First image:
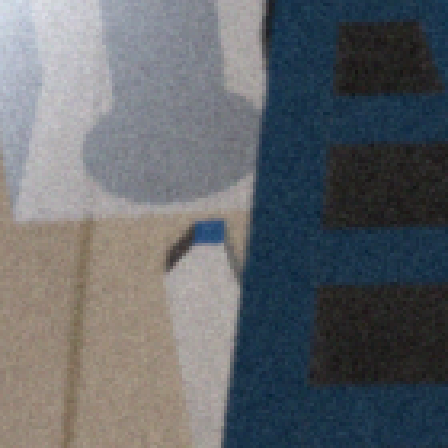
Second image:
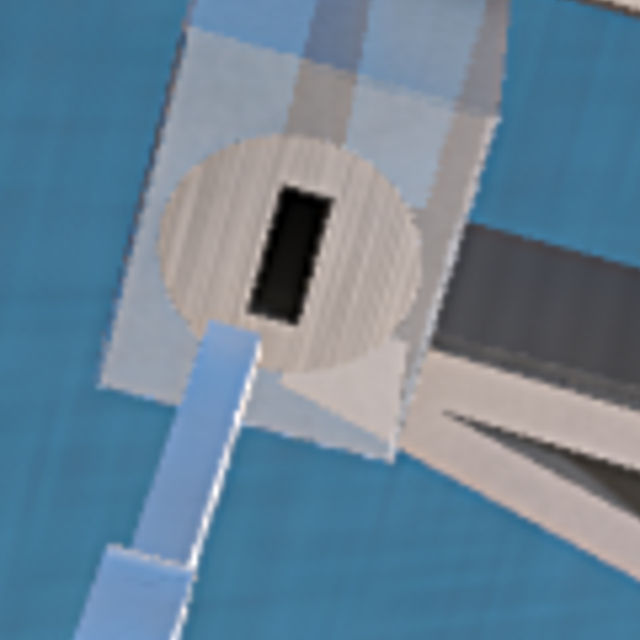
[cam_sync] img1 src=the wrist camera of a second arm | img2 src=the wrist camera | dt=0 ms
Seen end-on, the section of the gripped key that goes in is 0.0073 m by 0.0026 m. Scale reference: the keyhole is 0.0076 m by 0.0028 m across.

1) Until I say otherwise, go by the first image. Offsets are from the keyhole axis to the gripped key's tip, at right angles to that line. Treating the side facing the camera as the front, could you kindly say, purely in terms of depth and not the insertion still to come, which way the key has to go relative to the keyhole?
Toward the front

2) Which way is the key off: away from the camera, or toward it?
away

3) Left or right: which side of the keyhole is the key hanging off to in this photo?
right

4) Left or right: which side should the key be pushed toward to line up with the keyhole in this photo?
left

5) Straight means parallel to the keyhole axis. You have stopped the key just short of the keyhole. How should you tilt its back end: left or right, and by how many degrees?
Left, 2°

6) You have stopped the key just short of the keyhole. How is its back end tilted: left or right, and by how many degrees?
Right, 2°

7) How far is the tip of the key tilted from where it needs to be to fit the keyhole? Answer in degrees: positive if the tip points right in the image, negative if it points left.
-2°

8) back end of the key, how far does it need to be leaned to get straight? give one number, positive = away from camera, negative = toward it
-3°

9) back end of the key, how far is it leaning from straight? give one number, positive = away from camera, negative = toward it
+3°

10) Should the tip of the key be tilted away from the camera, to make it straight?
Yes
